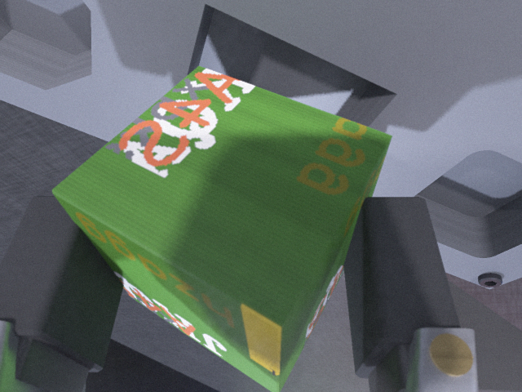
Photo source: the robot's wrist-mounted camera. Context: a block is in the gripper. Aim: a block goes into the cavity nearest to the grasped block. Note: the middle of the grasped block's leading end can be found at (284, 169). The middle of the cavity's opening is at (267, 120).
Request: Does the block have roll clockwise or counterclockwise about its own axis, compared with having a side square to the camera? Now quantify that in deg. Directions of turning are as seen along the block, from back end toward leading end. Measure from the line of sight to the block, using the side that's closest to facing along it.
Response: Counterclockwise, 22.7°
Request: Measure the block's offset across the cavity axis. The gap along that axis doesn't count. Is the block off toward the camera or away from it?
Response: away
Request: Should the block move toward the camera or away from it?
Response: toward
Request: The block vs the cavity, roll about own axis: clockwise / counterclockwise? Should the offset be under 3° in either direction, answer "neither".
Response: Counterclockwise
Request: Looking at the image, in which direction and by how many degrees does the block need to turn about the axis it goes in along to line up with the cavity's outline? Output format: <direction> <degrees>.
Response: clockwise 22.5
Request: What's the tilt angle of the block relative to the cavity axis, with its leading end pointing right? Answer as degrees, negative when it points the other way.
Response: 20.0
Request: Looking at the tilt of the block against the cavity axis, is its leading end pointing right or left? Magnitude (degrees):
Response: Right, 20.0°
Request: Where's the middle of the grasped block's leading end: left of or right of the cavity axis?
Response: Right
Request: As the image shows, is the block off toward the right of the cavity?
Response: Yes
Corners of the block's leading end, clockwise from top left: (199, 65), (393, 134), (353, 253), (221, 189)
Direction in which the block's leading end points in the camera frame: [0.53, -0.68, 0.51]
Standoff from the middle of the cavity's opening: 9.7 mm
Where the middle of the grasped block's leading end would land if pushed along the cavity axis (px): (292, 135)
